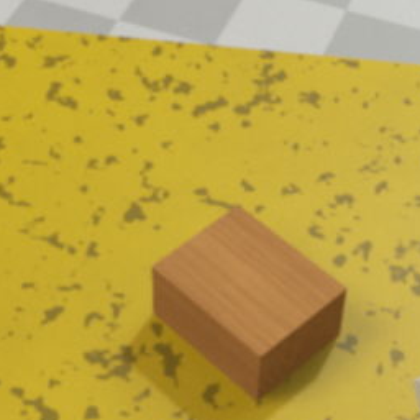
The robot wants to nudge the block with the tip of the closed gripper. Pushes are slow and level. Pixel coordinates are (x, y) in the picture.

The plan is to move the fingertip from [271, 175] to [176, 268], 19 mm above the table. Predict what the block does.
It slides, and turns counterclockwise by about 55° (seen from above).
